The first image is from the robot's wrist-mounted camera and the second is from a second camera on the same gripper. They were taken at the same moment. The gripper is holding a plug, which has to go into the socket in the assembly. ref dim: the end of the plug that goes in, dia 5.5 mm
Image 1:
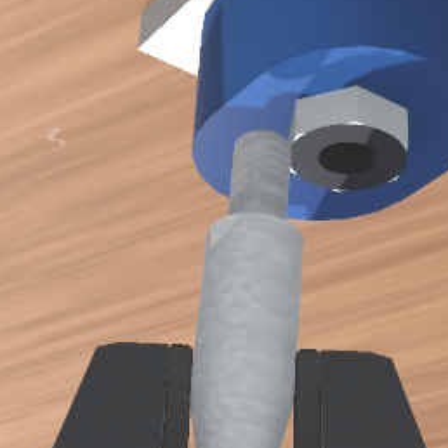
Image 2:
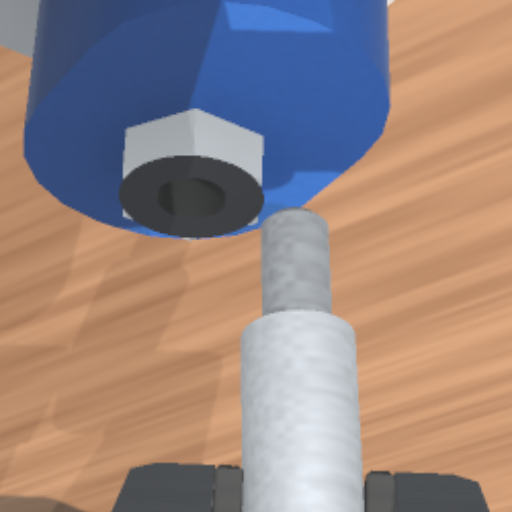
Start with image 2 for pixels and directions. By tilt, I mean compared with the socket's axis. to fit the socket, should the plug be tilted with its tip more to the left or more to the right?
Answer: right
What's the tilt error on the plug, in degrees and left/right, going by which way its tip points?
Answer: 2.0° left
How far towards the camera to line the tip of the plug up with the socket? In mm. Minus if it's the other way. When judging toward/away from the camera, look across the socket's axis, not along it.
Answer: 2
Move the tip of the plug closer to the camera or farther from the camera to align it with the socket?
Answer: closer
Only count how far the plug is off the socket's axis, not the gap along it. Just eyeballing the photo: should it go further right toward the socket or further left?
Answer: It should go further left.
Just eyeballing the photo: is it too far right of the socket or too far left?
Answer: It's too far right.
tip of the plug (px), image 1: (263, 140)
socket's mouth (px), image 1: (347, 158)
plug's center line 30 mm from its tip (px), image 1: (238, 432)
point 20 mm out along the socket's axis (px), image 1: (346, 343)
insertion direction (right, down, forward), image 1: [0.04, -0.82, 0.57]
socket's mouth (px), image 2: (191, 197)
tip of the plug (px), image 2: (294, 220)
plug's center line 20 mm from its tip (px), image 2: (301, 444)
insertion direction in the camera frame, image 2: [0.00, -0.83, 0.56]
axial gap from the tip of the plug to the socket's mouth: 0 mm
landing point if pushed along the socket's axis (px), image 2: (294, 217)
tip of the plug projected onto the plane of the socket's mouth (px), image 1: (263, 138)
